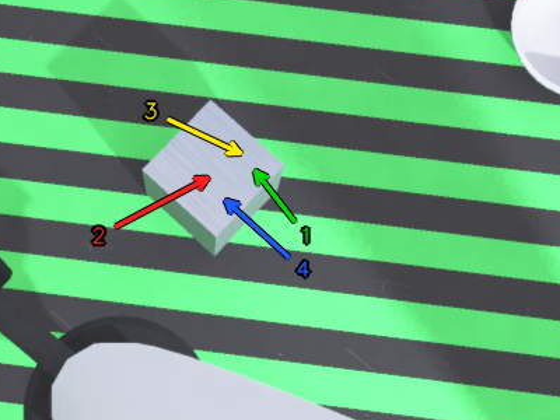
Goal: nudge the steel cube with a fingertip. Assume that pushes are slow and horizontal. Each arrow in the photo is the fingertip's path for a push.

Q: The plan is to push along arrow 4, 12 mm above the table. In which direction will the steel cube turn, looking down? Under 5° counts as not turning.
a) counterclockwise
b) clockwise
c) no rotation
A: c
